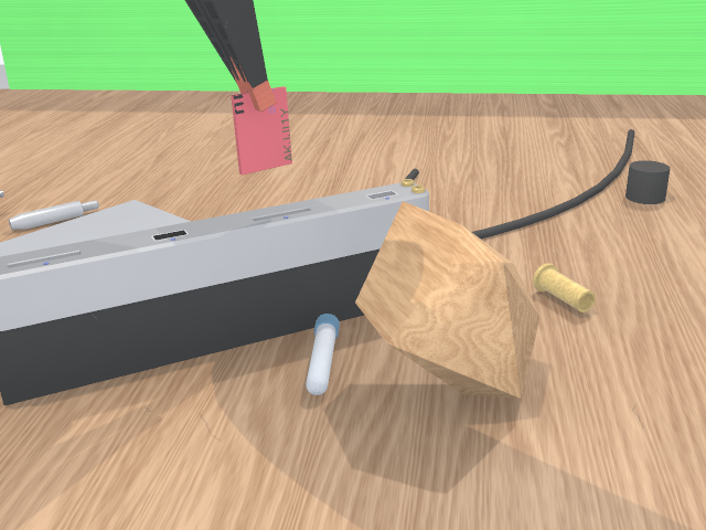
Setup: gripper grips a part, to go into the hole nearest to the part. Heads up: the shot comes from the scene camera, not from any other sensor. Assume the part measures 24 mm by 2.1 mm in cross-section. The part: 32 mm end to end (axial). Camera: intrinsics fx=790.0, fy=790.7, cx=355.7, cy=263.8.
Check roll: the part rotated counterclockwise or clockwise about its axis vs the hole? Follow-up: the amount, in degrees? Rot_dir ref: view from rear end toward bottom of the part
11 deg counterclockwise
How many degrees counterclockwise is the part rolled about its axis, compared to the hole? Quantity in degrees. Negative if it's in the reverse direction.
11
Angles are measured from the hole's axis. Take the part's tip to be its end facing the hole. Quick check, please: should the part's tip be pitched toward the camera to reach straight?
No
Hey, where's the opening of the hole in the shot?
[281, 214]
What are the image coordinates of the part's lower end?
[266, 168]
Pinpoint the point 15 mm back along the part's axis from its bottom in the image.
[262, 133]
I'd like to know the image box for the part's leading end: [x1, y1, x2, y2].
[239, 162, 292, 175]
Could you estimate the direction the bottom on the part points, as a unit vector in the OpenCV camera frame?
[0.05, 0.92, 0.38]
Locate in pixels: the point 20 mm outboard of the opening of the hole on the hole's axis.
[278, 168]
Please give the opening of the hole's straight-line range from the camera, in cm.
33.7 cm
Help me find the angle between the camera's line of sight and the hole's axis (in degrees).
69
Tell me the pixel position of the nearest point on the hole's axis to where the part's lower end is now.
[278, 168]
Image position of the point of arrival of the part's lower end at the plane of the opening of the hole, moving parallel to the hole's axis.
[269, 214]
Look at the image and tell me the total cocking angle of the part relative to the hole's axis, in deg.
3
